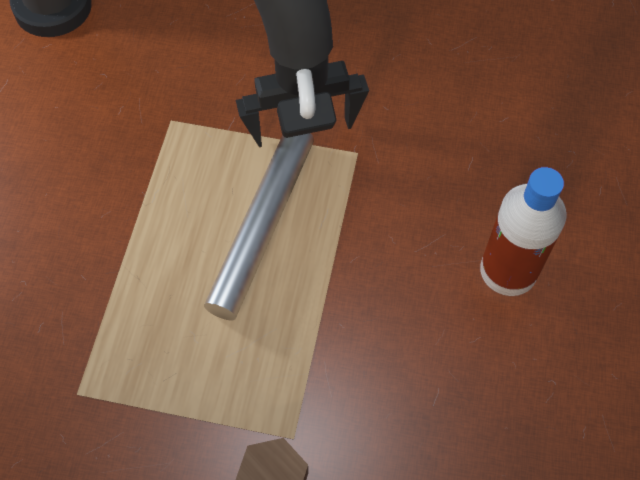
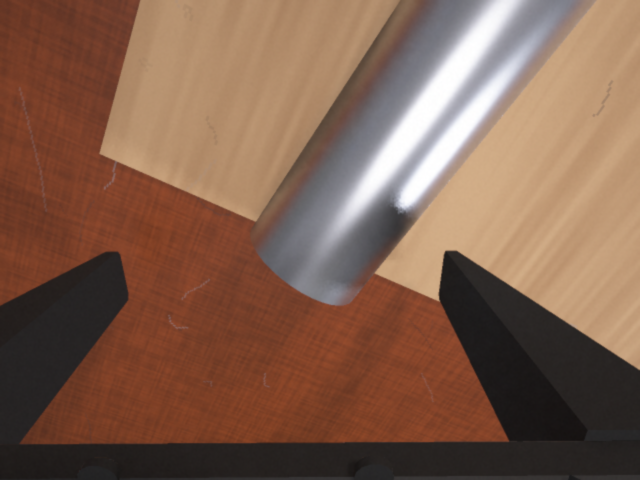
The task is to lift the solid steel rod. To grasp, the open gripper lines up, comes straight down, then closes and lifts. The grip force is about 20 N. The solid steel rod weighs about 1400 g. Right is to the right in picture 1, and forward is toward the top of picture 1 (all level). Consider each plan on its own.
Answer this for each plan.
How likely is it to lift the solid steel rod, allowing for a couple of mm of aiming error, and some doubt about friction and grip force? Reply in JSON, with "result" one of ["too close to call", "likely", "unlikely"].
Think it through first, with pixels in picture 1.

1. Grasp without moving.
Open fingertips: (260, 141) and (346, 123)
Their height above the table: 0.8 cm
Way in: clear.
The fingers overlap it by 2.5 cm from their tips.
They only catch its edge, so the first finger pushes it aside.
Answer: {"result": "unlikely"}

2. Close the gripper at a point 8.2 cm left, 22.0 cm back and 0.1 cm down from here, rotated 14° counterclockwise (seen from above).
Open fingertips: (170, 346) and (259, 303)
Their height above the table: 0.7 cm
Way in: clear.
The fingers overlap it by 2.6 cm from their tips.
They only catch its edge, so the first finger pushes it aside.
Answer: {"result": "unlikely"}

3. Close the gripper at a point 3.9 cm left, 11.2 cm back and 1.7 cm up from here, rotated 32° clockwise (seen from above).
Open fingertips: (219, 203) and (308, 229)
Their height above the table: 2.5 cm
Way in: clear.
The fingers overlap it by 0.8 cm from their tips.
They meet a corner or a slope.
That's too steep for friction to hold.
Answer: {"result": "unlikely"}

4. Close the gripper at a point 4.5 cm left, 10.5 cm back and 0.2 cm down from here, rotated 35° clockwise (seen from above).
Open fingertips: (216, 204) and (301, 234)
Their height above the table: 0.6 cm
Way in: clear.
The fingers overlap it by 2.7 cm from their tips.
Width at the pads: 3.2 cm
Once gripped, the pads press on it head-on.
Weight: about 1400 g
Center of mass: (261, 219), 0.4 cm horizontally from the middle of where it's gripped
The pads can hold that.
Answer: {"result": "likely"}
